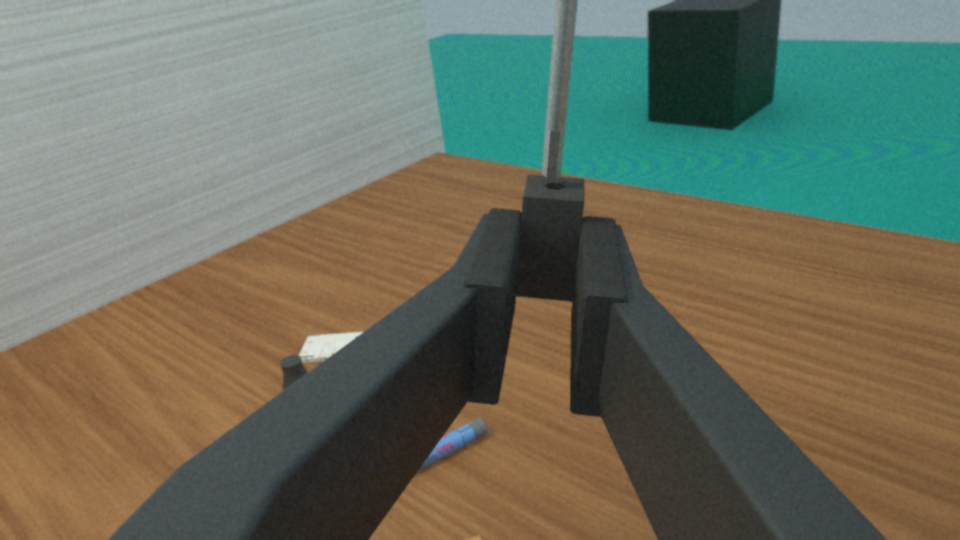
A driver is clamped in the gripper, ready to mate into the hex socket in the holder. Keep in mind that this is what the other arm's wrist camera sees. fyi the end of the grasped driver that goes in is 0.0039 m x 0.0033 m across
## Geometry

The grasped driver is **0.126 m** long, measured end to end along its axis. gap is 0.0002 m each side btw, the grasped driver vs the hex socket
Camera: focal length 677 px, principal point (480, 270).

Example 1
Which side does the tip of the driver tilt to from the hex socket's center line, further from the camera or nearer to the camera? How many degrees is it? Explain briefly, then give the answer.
If it were straight, the driver would be seen about 69° from end-on
It's seen about 69° from end-on
Its rear end leans 69 - 69 = 0°
Answer: 0°
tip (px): (551, 175)
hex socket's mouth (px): (554, 186)
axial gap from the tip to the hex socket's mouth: 2.0 mm
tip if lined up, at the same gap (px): (555, 177)
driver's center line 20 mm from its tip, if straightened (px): (560, 77)
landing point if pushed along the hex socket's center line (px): (550, 184)
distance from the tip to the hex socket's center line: 1.1 mm
